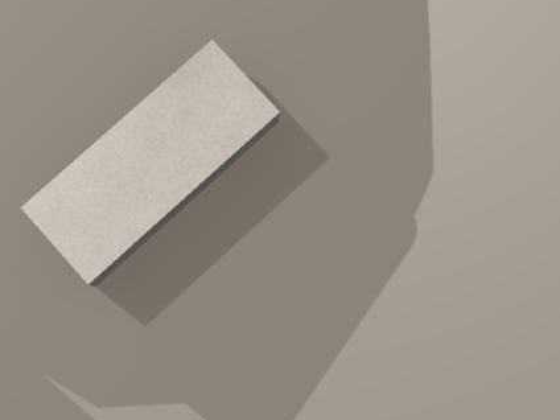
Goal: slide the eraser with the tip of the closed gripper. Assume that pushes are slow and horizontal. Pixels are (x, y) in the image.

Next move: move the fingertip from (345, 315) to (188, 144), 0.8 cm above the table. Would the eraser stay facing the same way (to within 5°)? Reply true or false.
false
